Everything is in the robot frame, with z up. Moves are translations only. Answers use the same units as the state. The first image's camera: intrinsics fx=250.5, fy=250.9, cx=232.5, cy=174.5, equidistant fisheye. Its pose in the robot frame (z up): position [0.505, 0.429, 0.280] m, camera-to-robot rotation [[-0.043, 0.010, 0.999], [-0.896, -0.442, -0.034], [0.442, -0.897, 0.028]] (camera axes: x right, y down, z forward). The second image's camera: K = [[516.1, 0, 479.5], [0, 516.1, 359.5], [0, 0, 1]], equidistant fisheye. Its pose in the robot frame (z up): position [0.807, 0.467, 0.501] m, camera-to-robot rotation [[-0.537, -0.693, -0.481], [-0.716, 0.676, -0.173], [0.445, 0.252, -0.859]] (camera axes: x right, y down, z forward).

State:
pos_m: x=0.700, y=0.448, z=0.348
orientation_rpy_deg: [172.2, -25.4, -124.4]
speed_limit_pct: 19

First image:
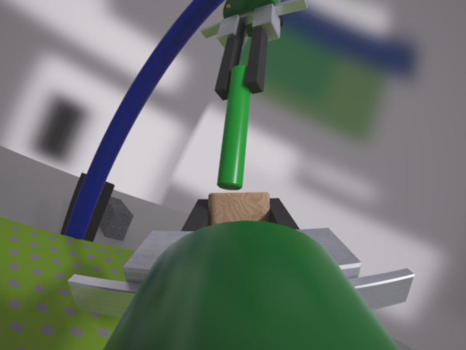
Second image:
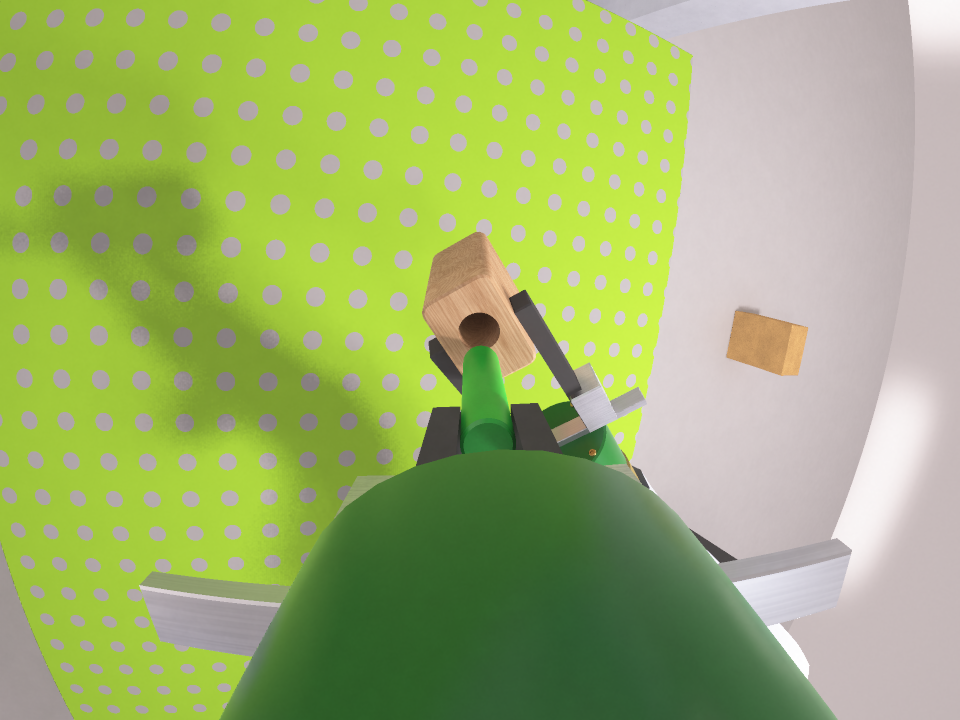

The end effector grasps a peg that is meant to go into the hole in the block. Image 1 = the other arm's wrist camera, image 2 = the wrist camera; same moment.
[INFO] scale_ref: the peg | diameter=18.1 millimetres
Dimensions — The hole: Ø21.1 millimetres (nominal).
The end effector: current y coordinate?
0.448 m
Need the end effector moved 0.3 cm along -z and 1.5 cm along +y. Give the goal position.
x=0.700, y=0.463, z=0.345
